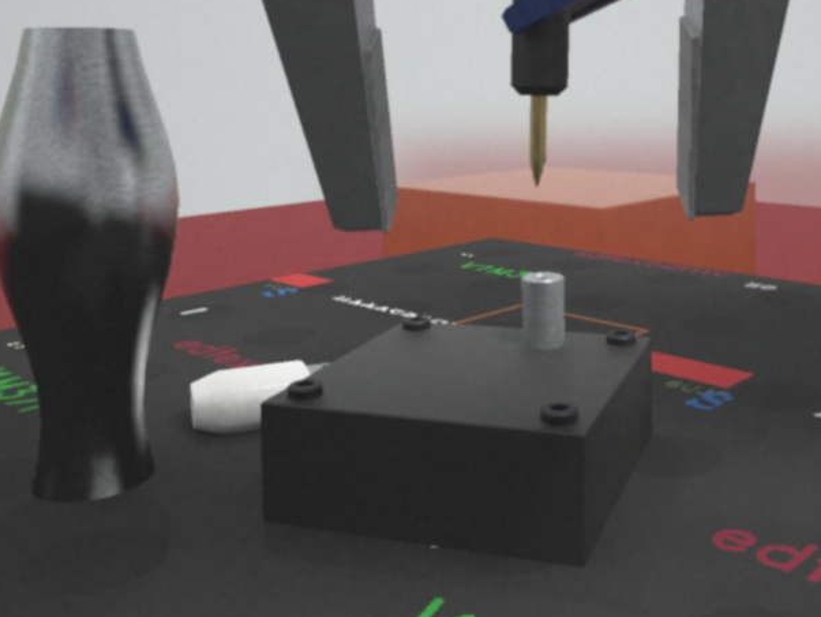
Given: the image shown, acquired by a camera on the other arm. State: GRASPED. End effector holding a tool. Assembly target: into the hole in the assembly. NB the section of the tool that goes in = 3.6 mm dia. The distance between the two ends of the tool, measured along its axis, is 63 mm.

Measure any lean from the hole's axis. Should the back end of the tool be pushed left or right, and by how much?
Left, 2°
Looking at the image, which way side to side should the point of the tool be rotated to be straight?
Right
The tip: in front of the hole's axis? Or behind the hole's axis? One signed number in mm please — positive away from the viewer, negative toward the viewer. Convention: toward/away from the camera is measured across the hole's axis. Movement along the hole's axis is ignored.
-1
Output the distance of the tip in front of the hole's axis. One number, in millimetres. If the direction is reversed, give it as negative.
1
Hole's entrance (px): (542, 276)
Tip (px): (536, 186)
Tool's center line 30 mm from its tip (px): (540, 41)
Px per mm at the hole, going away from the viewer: 1.0
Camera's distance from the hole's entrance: 19.9 cm
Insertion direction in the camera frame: [0.01, 1.00, 0.04]
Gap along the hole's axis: 19 mm
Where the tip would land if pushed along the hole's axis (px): (537, 277)
